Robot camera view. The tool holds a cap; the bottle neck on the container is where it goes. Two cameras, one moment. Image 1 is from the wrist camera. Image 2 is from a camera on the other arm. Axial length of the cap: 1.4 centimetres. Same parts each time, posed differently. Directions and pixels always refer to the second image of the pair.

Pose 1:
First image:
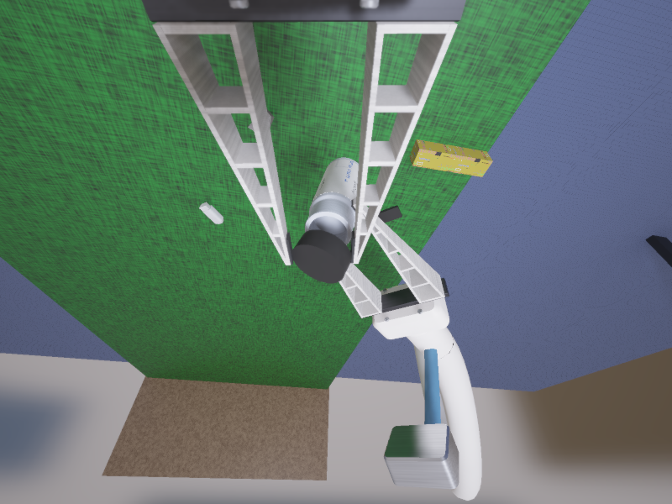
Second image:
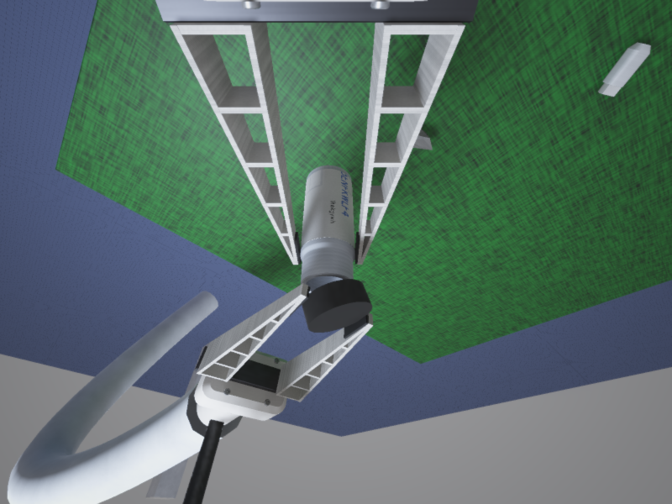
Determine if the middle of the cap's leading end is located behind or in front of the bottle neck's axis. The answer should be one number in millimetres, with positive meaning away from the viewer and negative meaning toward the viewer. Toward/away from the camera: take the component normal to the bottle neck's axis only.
-7

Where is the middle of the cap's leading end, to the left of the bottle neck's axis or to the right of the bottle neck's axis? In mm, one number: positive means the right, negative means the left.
+4
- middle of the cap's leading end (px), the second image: x=333, y=296

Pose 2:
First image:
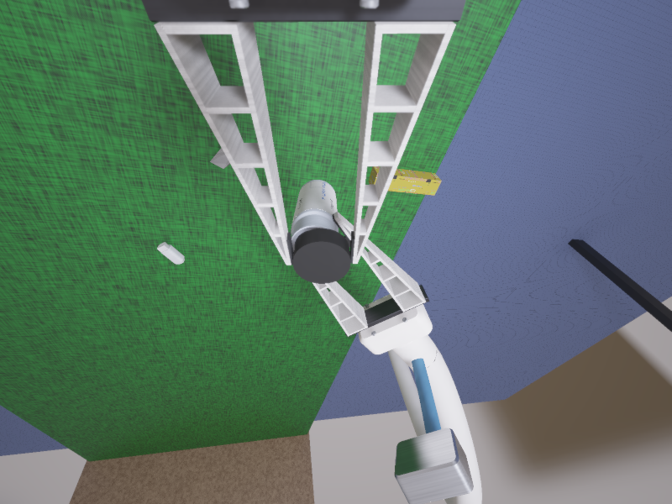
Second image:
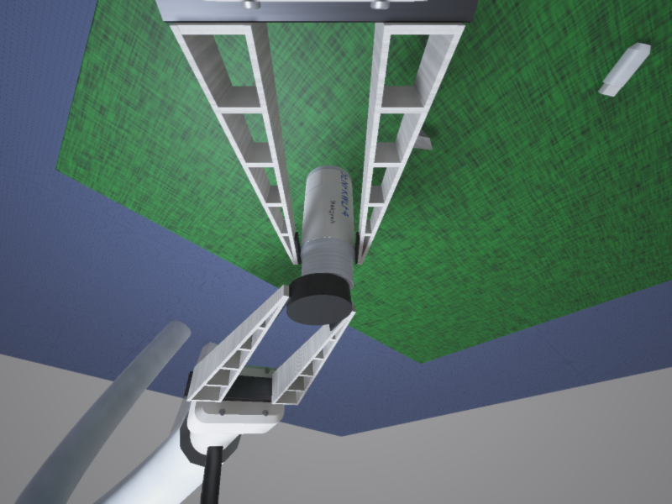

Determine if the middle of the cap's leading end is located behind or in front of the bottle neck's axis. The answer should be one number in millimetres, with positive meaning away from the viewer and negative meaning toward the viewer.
-3

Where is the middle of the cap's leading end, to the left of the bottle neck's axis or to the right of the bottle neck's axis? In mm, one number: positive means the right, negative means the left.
-5
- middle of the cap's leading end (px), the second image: x=318, y=290

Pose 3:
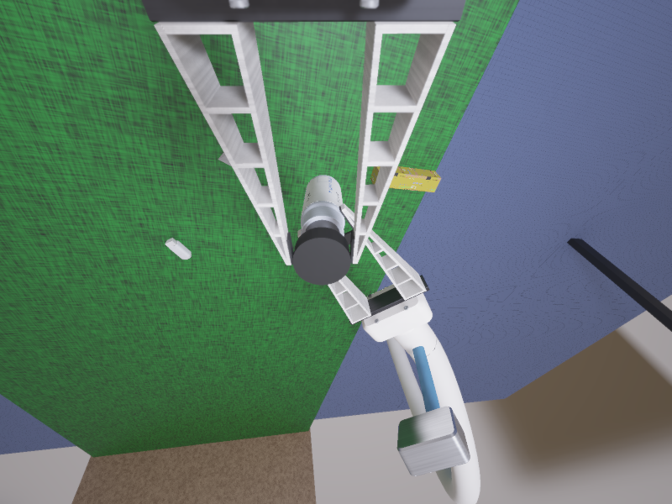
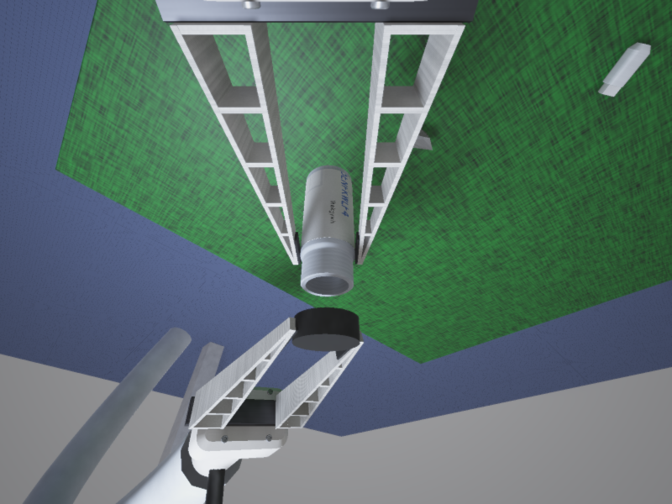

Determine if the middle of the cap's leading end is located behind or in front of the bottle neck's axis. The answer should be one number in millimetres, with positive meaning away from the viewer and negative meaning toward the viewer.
0

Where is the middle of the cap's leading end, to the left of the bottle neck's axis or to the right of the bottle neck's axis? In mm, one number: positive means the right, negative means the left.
0
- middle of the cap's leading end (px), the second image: x=326, y=318

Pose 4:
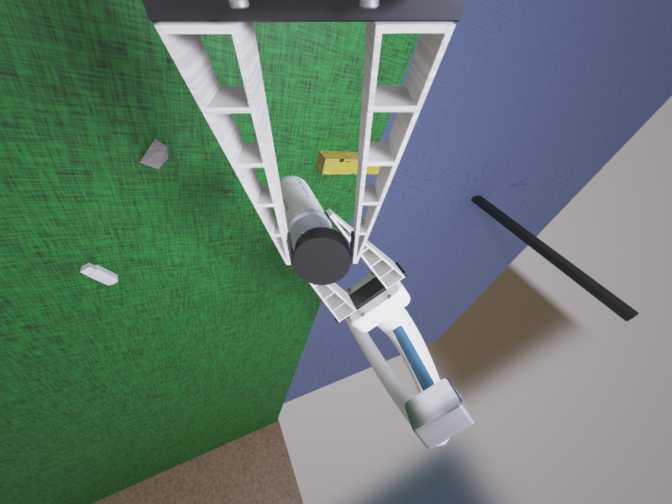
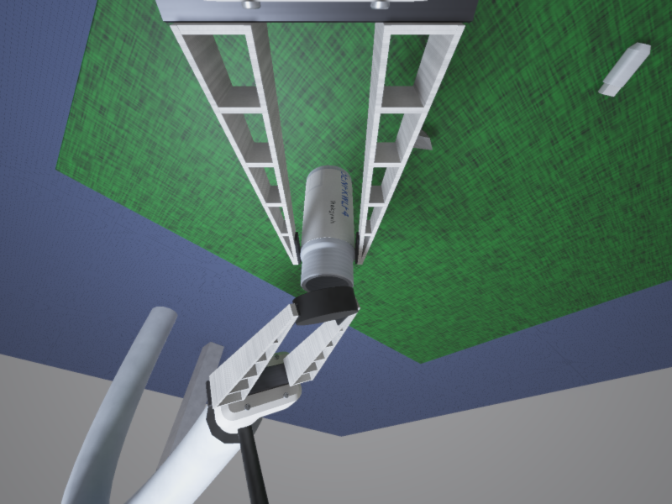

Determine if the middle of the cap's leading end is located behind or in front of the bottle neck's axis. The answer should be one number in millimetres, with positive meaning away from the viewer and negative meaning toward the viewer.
0

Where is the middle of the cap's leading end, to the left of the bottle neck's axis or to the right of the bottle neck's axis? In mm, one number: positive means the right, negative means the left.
-2
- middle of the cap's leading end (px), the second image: x=323, y=295

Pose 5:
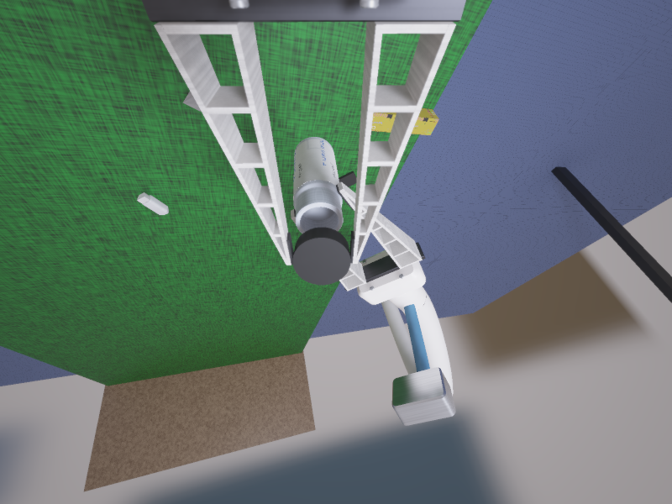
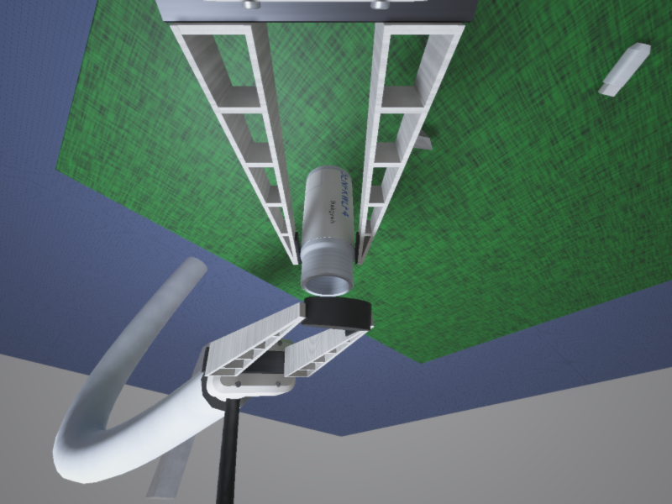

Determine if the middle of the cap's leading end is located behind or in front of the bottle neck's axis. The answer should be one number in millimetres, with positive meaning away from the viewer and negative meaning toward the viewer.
-11

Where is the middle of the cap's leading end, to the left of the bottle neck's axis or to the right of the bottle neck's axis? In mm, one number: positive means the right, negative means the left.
+6
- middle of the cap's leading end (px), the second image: x=337, y=301
